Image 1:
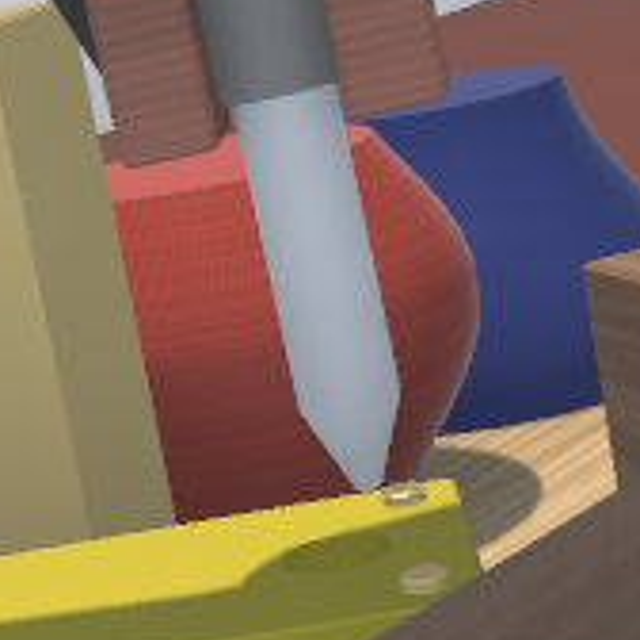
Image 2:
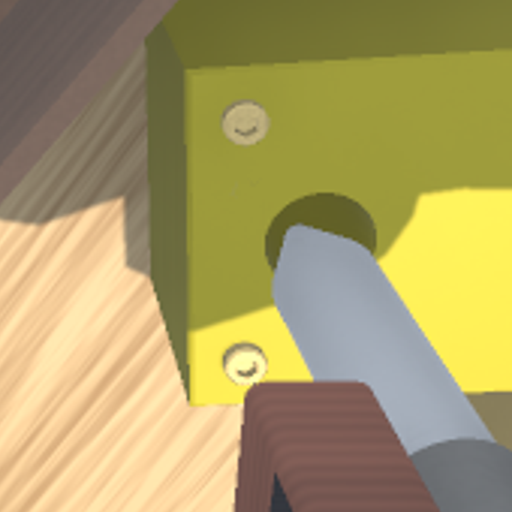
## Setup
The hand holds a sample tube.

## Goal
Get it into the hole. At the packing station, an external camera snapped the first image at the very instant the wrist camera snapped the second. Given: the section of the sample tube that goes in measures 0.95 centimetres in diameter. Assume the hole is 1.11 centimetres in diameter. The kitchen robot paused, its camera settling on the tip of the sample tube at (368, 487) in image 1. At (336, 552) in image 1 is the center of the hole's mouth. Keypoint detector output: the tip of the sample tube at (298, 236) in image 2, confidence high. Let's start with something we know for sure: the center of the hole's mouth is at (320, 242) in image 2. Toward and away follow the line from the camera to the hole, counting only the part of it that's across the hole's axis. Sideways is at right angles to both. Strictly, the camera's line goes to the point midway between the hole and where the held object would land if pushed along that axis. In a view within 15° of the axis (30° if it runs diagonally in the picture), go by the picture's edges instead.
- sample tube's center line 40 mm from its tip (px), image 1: (277, 67)
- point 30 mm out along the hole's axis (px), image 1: (280, 252)
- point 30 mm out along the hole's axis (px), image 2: (421, 429)
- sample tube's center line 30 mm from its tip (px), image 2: (414, 436)
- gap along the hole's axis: 7 mm
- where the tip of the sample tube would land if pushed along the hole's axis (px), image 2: (278, 198)
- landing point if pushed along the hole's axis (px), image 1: (382, 562)
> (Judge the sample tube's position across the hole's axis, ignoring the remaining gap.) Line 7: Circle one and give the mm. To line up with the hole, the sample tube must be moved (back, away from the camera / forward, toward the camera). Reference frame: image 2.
Back, away from the camera, 6 mm
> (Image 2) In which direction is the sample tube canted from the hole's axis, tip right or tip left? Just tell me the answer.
left
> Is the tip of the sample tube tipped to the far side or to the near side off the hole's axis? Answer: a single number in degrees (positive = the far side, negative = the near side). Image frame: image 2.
-1.0
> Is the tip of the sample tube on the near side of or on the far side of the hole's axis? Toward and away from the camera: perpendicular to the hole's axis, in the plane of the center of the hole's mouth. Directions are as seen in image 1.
near side
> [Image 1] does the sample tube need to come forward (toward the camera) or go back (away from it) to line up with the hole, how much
back, 5 mm
